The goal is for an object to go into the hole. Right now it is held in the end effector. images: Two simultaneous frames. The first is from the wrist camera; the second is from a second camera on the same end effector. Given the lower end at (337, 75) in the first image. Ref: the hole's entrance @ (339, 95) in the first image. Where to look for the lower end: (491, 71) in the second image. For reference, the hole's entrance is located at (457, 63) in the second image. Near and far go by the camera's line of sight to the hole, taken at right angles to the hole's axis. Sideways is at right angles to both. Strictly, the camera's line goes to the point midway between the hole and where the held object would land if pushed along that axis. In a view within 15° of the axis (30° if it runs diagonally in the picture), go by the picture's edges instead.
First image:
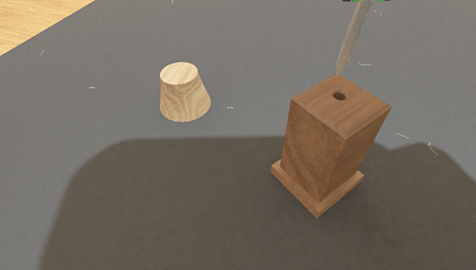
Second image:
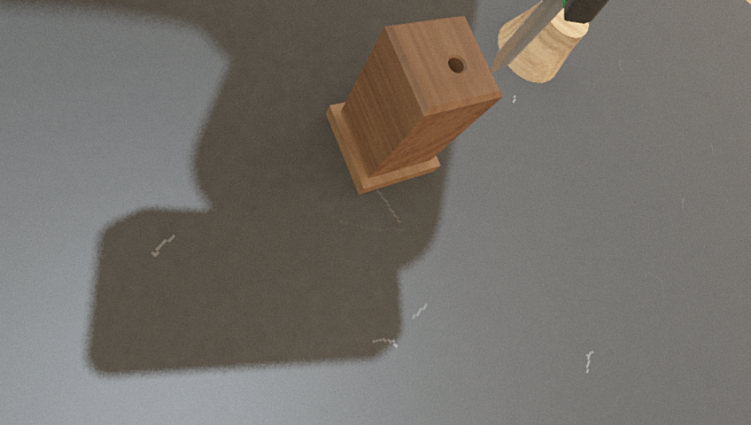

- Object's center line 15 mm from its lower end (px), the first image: (354, 29)
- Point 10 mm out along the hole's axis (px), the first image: (349, 66)
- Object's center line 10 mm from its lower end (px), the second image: (519, 40)
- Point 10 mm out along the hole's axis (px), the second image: (484, 31)
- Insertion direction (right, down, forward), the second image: [-0.32, 0.28, 0.90]
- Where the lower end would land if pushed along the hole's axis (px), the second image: (485, 77)
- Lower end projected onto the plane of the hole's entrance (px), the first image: (335, 81)
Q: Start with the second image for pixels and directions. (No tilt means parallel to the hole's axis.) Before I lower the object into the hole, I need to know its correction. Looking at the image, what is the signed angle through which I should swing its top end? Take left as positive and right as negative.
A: -2°
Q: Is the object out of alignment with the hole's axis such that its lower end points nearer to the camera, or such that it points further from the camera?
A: Further
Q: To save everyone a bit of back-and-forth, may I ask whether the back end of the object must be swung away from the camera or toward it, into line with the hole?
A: Away
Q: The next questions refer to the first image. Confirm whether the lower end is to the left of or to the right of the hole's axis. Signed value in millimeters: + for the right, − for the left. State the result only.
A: -2.5
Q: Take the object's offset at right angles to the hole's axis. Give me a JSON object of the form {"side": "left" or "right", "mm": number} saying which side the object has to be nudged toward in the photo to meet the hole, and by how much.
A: {"side": "right", "mm": 2.5}
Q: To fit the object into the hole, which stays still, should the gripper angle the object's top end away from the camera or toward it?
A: Angle the top end 2 degrees away from the camera.
